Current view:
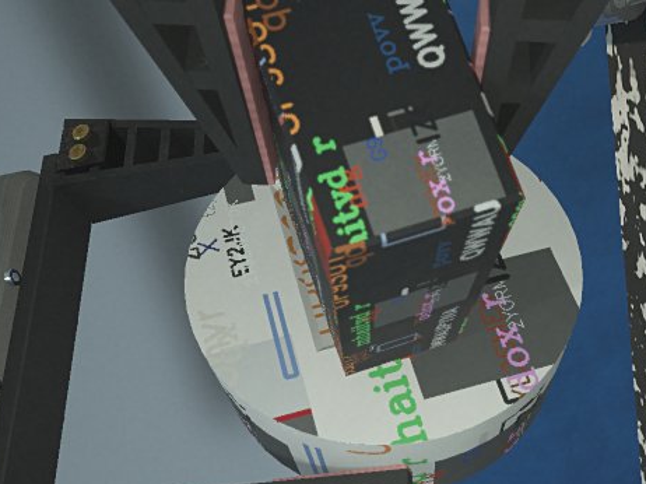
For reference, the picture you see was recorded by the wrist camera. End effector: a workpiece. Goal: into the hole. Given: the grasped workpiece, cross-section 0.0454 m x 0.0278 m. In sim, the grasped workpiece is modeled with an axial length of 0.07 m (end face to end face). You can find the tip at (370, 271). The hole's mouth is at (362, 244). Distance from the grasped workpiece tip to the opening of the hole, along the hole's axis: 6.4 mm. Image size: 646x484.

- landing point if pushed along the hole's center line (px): (372, 287)
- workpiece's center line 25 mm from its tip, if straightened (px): (363, 195)
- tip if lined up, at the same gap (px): (360, 227)
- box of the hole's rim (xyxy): [277, 159, 455, 342]

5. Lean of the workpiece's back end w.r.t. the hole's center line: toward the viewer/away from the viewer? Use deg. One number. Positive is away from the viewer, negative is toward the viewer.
-16
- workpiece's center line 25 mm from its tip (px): (371, 224)

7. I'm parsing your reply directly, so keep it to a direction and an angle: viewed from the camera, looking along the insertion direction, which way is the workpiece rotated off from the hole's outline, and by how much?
counterclockwise 3°

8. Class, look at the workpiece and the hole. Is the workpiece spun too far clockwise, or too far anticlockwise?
anticlockwise

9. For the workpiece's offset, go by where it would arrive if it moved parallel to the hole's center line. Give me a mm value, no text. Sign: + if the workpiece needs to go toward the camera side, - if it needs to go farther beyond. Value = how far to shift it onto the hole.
-13.3

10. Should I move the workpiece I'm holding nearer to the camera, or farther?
I should move it farther.

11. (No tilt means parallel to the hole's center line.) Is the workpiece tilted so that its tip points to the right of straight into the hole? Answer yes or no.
no

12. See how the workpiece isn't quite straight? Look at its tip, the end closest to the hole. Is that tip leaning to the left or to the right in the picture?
Left

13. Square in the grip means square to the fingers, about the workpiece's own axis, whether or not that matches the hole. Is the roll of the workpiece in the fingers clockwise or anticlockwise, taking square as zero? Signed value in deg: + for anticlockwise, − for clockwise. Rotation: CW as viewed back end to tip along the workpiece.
21

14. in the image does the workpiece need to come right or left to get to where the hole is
left

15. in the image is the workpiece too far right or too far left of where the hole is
too far right
